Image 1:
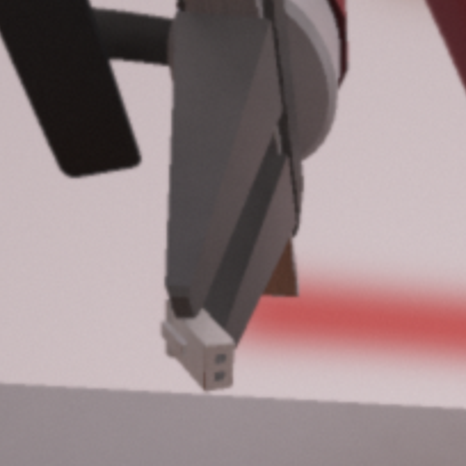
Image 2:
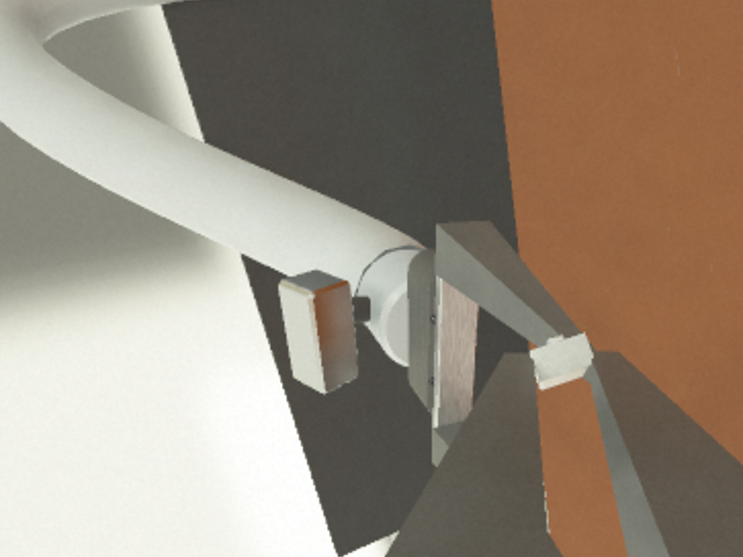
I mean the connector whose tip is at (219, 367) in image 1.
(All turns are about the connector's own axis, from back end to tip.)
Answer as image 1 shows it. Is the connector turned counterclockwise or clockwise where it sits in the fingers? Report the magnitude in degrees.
17 deg clockwise

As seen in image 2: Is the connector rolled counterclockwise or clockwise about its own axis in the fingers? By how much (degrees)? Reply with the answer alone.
17 deg counterclockwise
